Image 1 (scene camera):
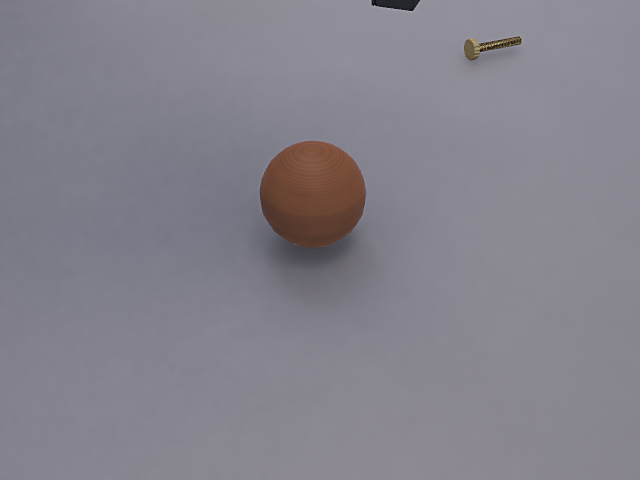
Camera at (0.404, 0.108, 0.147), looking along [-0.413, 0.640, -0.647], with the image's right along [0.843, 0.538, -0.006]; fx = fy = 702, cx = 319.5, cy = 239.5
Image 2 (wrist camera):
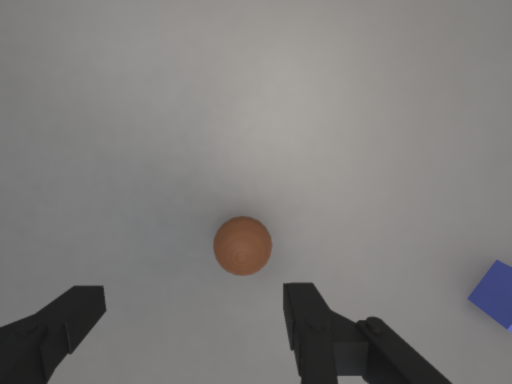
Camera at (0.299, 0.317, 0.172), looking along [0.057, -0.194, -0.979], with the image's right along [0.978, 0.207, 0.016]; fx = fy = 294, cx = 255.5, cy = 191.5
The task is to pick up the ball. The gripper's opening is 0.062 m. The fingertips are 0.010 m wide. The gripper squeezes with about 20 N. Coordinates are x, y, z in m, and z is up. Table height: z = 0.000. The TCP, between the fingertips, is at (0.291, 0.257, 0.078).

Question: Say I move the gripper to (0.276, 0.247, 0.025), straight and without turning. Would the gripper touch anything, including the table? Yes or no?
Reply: Yes

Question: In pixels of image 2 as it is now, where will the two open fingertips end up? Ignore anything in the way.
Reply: (122, 253) and (240, 251)

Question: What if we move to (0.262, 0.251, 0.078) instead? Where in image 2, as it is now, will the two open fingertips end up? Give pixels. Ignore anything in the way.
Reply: (18, 299) and (198, 297)

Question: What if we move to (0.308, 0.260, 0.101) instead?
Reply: (127, 348) and (354, 345)

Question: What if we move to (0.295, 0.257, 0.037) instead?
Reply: (153, 252) and (281, 251)
